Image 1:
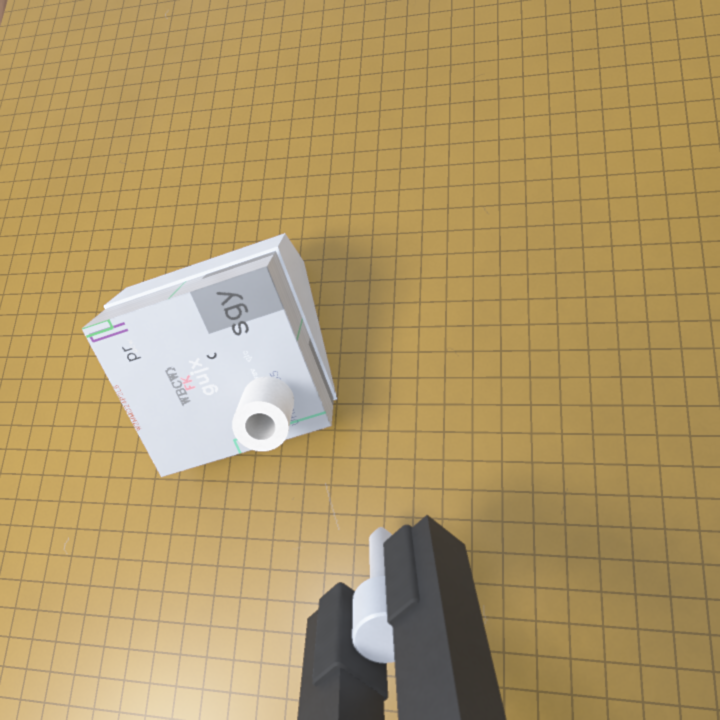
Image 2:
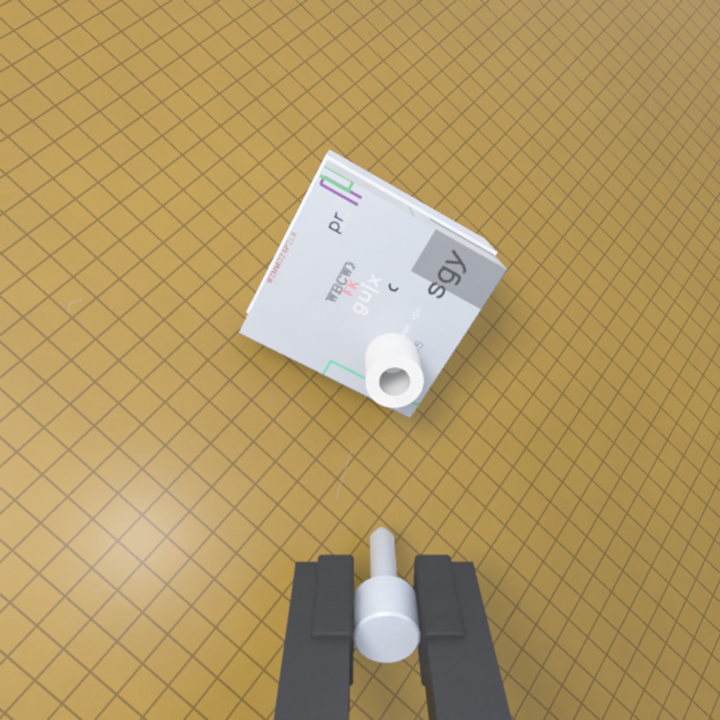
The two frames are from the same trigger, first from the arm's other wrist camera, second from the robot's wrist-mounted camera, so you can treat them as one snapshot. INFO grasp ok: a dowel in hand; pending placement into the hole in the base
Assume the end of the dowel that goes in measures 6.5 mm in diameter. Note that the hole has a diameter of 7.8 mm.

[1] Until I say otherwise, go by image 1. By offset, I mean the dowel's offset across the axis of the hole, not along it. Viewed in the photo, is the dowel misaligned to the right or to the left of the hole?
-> Right

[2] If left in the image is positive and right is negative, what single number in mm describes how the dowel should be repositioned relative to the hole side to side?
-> +34.2 mm

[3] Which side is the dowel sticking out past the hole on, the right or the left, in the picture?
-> right

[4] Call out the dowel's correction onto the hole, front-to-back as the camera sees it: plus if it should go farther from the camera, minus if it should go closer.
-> -28.6 mm
